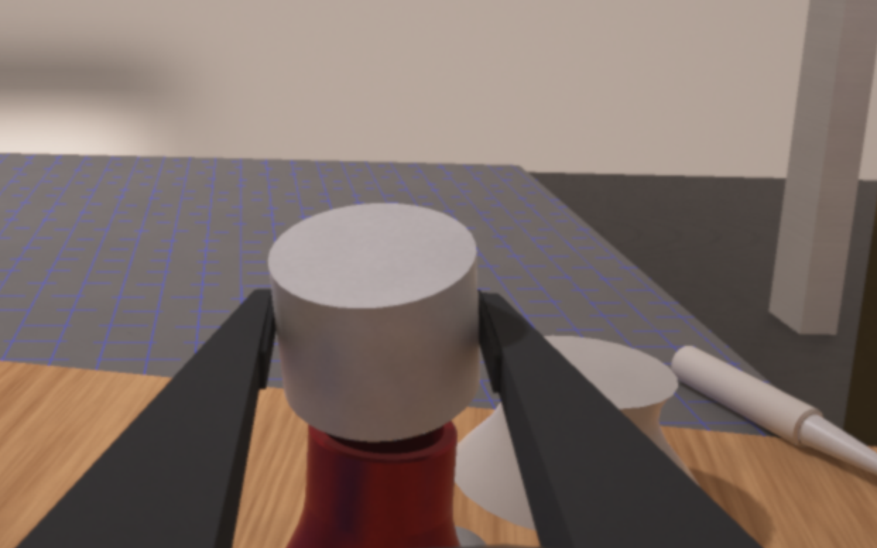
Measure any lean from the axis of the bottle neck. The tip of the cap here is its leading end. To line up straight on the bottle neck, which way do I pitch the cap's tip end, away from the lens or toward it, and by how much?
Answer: Toward the lens, 13°
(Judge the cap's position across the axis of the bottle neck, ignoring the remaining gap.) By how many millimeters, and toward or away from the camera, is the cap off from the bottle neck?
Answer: 3 mm toward the camera.
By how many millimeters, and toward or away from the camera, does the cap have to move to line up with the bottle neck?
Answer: 3 mm away from the camera.
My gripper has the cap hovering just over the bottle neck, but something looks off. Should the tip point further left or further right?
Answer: Further left.
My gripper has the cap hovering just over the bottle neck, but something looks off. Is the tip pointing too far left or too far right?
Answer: Too far right.
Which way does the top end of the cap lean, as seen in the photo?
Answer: Left
